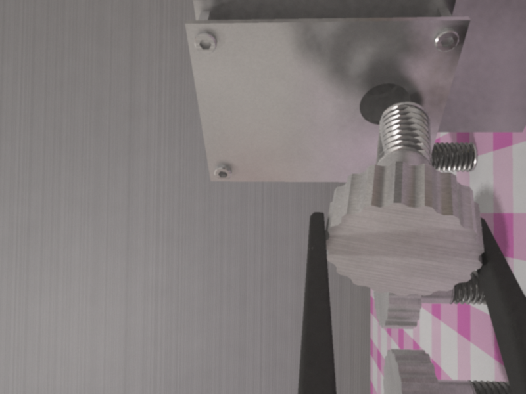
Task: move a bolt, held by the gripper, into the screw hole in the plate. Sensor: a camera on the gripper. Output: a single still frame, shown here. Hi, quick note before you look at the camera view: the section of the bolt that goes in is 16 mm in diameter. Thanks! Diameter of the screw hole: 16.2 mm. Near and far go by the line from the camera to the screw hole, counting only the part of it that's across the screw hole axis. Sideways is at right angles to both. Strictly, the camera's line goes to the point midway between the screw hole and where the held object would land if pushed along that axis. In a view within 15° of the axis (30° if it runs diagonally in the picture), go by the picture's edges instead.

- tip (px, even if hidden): [404, 120]
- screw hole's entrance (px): [384, 104]
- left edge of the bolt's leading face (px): [382, 124]
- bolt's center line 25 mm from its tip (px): [402, 173]
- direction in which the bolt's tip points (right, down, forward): [0.22, -0.73, 0.65]
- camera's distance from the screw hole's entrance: 16.1 cm
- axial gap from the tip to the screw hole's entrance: 3 mm
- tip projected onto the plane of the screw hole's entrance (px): [403, 114]
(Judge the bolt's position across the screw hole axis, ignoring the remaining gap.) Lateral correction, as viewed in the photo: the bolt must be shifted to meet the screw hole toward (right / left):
Left
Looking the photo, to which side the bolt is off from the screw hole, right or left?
Right
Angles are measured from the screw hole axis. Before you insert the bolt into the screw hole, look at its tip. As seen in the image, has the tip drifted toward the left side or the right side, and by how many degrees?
The right side, 10.0 degrees
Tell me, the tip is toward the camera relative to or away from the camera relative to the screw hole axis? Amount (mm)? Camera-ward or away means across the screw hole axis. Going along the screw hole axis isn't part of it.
6 mm away
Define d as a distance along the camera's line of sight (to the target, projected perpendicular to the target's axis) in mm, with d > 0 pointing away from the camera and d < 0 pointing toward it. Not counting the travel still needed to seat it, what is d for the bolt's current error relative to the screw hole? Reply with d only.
6
